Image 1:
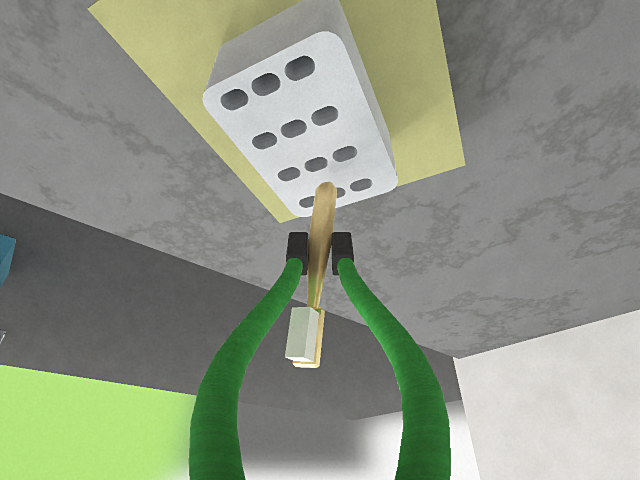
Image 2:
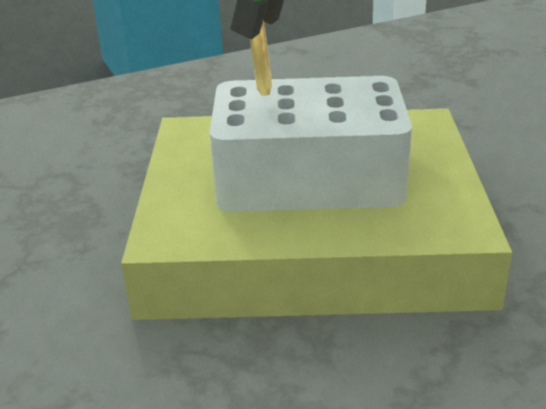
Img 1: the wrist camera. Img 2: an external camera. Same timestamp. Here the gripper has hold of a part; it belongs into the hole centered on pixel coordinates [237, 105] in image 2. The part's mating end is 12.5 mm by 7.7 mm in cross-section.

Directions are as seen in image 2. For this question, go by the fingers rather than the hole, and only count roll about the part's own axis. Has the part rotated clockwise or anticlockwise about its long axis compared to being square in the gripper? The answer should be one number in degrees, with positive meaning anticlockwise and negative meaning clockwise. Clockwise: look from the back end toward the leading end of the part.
24
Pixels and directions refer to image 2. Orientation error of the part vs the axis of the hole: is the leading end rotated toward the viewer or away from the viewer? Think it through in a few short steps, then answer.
Leading end at (265, 93)
20 mm back along its center line: (260, 55)
If it were straight, that would be at (263, 56)
The difference has a component of 2.5 px away from the viewer
At about 0.76 px/mm, that's 2.5 / 0.76 = 3.3 mm
Its back end leans asin(3.3 / 20) = 9° that way, so its leading end points toward the viewer
=> toward
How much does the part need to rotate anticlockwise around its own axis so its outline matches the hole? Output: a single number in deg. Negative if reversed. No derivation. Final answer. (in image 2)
2
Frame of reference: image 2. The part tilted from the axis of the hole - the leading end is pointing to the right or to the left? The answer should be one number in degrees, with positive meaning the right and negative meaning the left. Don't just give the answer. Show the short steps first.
Leading end at (265, 93)
20 mm back along its center line: (260, 55)
If it were straight, that would be at (263, 56)
The difference has a component of 3.4 px to the left
At about 2.01 px/mm, that's 3.4 / 2.01 = 1.7 mm
Its back end leans asin(1.7 / 20) = 5° that way, so its leading end points to the right
=> 5
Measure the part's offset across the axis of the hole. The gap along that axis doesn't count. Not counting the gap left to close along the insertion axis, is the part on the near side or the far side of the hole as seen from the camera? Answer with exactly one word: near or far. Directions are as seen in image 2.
near
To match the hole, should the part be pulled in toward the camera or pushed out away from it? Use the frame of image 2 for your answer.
Pushed out
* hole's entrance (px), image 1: (334, 193)
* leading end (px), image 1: (326, 184)
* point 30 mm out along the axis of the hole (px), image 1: (335, 233)
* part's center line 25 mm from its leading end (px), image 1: (322, 223)
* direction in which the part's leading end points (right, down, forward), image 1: [0.10, -0.88, 0.46]
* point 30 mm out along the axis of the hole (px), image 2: (233, 50)
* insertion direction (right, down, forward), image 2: [0.04, 0.84, 0.54]
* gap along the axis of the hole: 6.7 mm
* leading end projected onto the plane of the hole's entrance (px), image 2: (266, 105)
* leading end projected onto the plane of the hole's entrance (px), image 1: (326, 176)
